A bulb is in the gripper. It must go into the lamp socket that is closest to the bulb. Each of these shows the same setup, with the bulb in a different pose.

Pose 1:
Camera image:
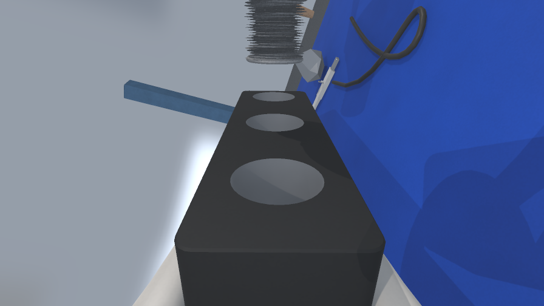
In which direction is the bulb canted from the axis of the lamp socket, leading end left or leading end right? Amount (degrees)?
0°

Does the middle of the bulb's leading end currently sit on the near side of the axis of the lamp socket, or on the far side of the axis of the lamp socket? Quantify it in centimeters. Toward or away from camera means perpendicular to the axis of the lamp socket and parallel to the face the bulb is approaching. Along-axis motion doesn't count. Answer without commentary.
0.05 cm to the far side

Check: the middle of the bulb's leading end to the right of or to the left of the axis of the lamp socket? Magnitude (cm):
0.05 cm left

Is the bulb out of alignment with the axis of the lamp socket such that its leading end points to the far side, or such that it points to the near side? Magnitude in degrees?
0°

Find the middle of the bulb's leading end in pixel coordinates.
(274, 61)

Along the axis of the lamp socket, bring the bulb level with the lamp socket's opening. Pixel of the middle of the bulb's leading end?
(273, 121)

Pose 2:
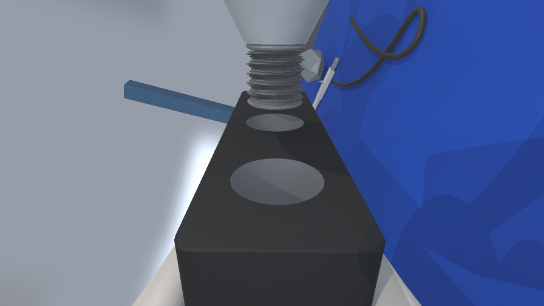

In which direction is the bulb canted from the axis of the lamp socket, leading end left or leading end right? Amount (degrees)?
0°

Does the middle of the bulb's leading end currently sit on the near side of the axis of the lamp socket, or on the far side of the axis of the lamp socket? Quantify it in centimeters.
0.05 cm to the near side

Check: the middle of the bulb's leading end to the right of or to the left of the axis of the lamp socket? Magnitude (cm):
0.01 cm left

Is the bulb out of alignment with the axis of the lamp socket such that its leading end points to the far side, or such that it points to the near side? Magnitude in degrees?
0°

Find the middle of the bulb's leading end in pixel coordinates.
(274, 103)

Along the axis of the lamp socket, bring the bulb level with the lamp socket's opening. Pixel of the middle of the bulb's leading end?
(274, 122)

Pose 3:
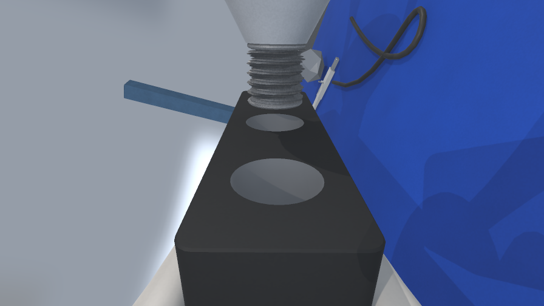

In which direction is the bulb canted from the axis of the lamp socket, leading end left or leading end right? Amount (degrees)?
0°

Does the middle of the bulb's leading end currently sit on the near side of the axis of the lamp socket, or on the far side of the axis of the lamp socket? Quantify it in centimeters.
0.00 cm

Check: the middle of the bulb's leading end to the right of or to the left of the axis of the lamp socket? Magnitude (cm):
0.00 cm

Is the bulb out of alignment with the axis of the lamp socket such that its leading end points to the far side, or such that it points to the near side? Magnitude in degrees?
0°

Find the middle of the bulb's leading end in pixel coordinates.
(275, 102)

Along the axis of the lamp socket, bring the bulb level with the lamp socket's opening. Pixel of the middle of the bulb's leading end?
(274, 121)

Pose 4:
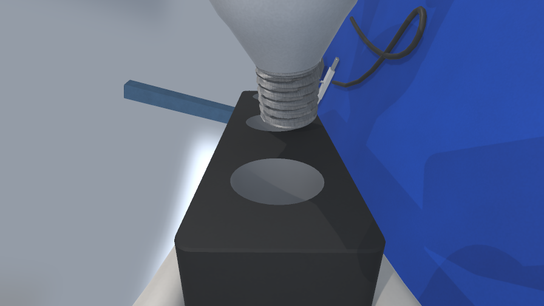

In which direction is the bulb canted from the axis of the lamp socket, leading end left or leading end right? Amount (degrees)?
4° right

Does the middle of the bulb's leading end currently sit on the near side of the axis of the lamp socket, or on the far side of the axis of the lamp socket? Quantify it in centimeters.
0.63 cm to the near side

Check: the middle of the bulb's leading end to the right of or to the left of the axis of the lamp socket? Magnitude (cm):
0.64 cm right

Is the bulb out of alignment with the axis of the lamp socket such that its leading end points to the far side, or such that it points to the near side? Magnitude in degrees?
19° to the far side

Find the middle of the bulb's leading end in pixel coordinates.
(289, 113)

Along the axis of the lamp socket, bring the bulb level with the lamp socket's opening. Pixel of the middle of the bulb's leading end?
(288, 126)

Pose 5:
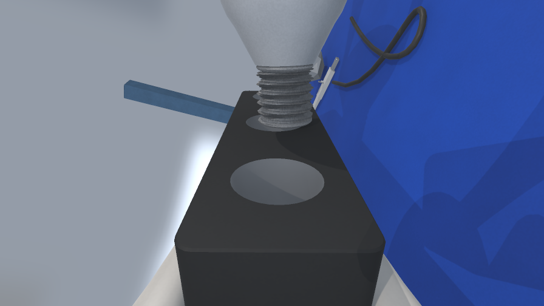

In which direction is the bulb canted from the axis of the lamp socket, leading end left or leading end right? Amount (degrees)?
2° right

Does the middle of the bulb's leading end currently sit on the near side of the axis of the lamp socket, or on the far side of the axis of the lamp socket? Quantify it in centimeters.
0.11 cm to the near side

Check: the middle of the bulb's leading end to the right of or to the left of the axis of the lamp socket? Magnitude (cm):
0.50 cm right

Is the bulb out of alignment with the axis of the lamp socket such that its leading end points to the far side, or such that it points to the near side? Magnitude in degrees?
2° to the near side

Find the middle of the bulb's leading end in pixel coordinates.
(285, 121)

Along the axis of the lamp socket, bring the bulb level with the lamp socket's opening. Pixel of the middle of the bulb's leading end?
(285, 122)

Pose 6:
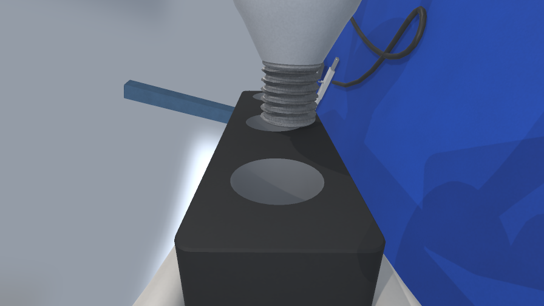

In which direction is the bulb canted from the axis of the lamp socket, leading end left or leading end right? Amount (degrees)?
2° left

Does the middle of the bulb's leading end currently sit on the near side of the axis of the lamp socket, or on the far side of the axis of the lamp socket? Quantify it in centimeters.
0.32 cm to the near side

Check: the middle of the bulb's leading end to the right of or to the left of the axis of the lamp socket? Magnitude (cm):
0.61 cm right

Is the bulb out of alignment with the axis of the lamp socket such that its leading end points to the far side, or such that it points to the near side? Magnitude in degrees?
2° to the far side

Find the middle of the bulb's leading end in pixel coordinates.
(287, 118)

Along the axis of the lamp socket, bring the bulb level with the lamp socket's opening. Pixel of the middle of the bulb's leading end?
(287, 124)

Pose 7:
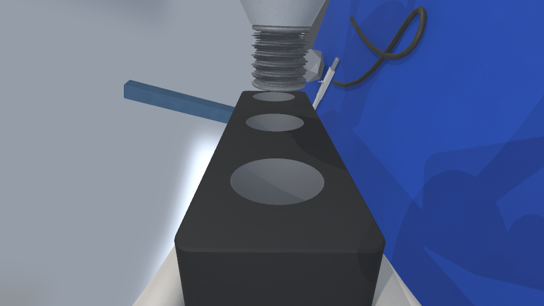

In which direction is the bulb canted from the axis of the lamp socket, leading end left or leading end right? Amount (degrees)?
1° left

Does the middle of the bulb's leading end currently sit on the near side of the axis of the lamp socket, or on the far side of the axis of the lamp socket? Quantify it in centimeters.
0.50 cm to the far side

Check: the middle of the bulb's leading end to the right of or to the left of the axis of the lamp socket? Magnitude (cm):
0.14 cm right

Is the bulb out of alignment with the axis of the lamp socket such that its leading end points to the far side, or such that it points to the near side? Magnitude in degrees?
2° to the far side

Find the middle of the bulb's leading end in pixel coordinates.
(278, 85)

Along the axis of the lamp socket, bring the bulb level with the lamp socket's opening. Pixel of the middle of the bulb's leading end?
(277, 118)

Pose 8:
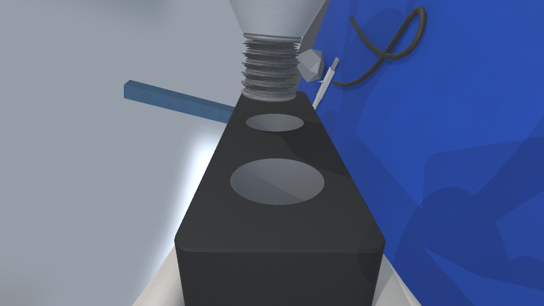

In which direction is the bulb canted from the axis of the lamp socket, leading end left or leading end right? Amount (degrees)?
4° left

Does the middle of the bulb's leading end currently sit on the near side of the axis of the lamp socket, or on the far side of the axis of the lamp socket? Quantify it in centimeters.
0.06 cm to the far side

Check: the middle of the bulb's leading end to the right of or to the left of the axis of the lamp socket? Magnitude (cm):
0.31 cm left

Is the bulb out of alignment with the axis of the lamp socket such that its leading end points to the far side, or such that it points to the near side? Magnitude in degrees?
1° to the far side

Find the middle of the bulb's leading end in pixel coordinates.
(268, 95)

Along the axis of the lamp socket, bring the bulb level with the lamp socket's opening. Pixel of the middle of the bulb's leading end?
(268, 121)
